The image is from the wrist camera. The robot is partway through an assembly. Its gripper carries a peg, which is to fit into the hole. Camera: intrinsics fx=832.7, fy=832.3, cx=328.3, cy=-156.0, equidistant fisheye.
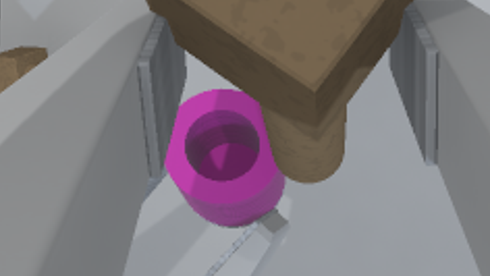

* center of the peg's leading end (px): x=308, y=149
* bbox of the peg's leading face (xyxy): [272, 115, 344, 183]
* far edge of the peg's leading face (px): x=302, y=115
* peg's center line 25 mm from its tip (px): x=305, y=115
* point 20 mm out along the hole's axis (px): x=213, y=118
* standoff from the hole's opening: 0.001 m
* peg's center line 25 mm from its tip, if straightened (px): x=308, y=115
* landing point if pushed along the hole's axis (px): x=308, y=150
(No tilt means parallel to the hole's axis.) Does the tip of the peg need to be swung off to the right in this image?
No.
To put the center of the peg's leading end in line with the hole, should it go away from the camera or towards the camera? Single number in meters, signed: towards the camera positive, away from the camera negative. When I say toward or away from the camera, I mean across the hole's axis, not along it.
-0.004
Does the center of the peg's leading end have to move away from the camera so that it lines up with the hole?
yes
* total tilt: 2°
